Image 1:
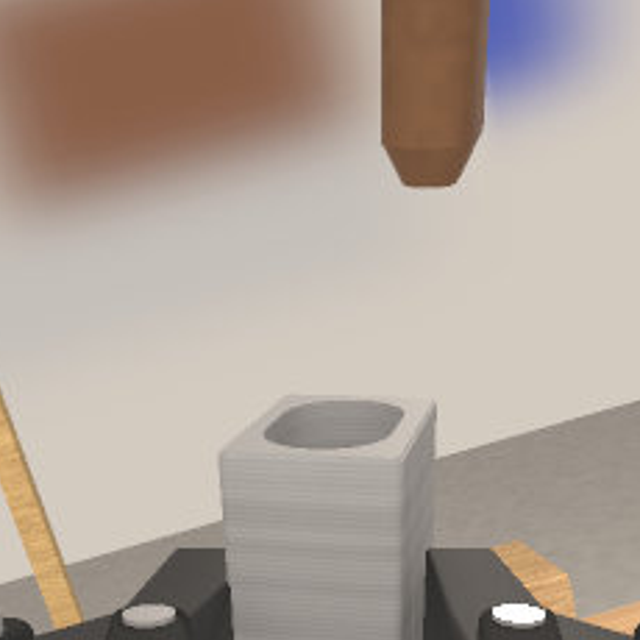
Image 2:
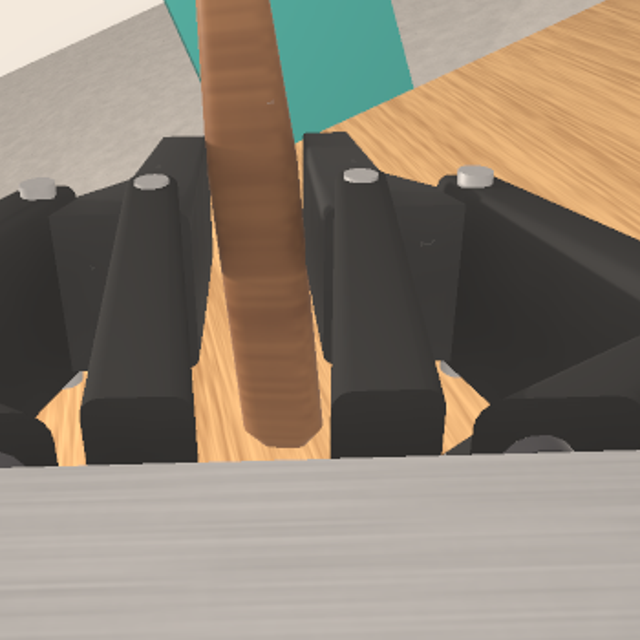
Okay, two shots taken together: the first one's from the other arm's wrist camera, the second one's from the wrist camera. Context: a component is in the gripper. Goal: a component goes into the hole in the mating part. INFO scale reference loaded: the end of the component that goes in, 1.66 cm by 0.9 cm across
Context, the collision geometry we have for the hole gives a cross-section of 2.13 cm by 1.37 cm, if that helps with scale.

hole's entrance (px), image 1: [335, 422]
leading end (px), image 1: [432, 178]
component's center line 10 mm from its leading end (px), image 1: [435, 65]
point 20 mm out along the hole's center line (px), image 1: [331, 223]
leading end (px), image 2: [284, 438]
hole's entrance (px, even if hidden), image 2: [338, 560]
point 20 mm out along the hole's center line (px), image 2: [316, 483]
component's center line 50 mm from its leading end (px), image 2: [258, 215]
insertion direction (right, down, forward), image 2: [0.26, 0.92, 0.31]
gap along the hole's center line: 23.7 mm
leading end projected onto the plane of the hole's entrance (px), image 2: [311, 525]
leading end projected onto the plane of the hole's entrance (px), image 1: [428, 410]
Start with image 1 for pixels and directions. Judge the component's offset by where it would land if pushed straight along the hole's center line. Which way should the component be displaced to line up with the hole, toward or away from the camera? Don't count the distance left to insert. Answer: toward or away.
toward
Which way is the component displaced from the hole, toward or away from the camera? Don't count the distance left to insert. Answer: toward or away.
away
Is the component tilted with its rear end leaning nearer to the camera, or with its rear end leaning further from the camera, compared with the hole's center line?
nearer
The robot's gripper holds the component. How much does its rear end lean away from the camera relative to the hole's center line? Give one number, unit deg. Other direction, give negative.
-8
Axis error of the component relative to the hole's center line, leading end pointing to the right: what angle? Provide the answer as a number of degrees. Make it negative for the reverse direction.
0
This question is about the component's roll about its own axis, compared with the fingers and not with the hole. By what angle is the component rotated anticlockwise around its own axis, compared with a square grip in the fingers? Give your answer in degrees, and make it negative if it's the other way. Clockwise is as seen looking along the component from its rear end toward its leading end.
-12
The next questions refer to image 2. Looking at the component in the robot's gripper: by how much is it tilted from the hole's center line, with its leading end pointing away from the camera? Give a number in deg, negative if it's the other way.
+1
